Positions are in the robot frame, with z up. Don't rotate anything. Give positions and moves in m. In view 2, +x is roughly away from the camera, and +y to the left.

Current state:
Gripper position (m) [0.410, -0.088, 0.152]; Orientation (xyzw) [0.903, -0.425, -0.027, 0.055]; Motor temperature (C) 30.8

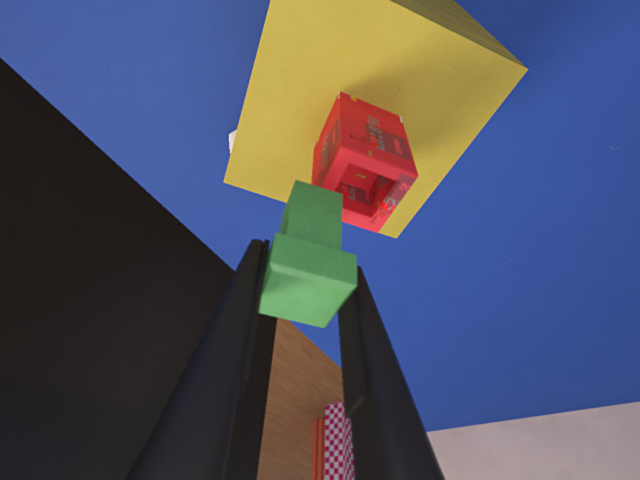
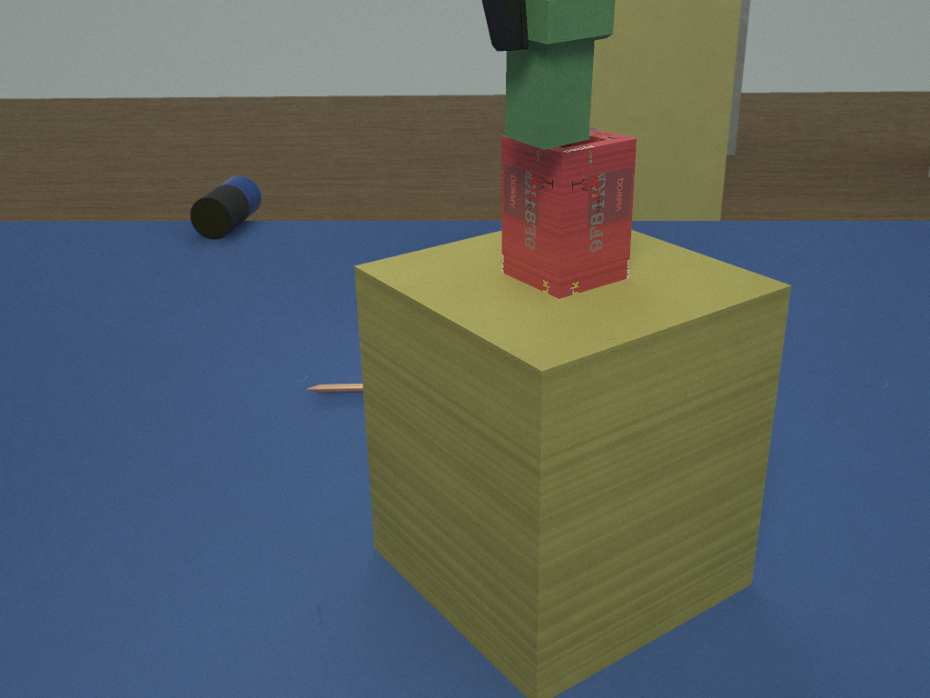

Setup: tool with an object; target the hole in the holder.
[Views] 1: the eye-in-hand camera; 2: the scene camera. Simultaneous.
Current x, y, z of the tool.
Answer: [0.410, -0.088, 0.152]
